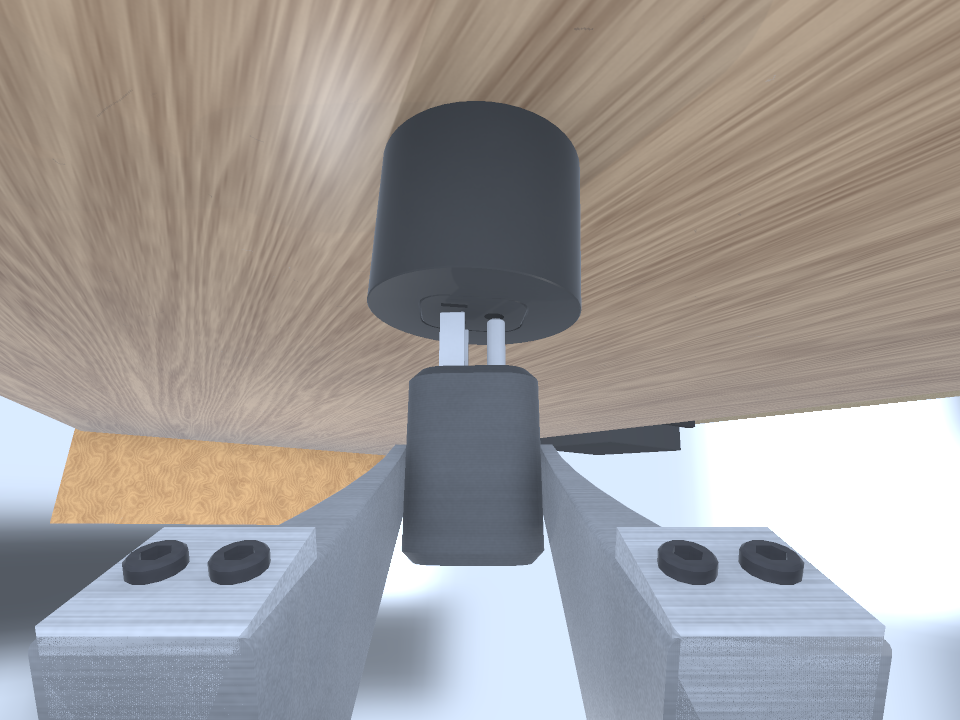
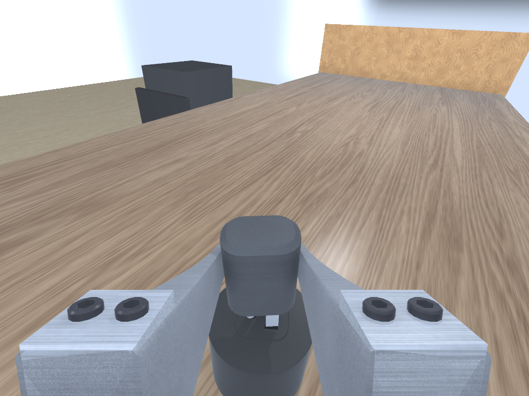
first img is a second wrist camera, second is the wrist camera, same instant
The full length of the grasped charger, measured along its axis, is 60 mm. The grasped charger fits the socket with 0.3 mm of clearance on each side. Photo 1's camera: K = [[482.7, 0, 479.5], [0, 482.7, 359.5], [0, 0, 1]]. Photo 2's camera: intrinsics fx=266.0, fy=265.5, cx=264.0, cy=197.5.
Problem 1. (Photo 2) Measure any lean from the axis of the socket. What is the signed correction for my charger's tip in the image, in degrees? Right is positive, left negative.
-2°

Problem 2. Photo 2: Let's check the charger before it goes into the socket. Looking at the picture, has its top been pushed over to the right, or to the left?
Left

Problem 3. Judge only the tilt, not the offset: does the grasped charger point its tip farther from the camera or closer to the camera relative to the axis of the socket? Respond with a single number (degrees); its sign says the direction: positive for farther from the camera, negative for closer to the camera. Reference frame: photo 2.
2

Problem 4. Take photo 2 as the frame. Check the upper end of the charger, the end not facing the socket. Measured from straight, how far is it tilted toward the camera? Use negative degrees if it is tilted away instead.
2°

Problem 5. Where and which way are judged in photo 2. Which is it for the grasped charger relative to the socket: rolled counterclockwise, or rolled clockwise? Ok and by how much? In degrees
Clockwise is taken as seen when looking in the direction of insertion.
Counterclockwise, 7 degrees

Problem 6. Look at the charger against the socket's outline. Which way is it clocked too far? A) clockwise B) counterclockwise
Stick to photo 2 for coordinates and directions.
B

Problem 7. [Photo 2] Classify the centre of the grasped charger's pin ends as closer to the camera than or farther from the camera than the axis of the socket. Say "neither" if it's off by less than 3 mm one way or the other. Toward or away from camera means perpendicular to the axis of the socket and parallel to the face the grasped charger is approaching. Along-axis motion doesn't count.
neither
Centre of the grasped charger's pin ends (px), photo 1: (474, 321)
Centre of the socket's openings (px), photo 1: (472, 315)
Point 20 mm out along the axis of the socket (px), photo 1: (468, 387)
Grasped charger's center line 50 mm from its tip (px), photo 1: (473, 515)
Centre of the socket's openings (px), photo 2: (262, 315)
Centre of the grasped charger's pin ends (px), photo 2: (261, 314)
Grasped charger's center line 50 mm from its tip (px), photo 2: (260, 247)
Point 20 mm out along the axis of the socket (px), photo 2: (264, 291)
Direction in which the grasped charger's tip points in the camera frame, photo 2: [0.00, 0.82, 0.57]
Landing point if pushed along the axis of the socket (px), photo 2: (261, 316)
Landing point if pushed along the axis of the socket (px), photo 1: (474, 314)
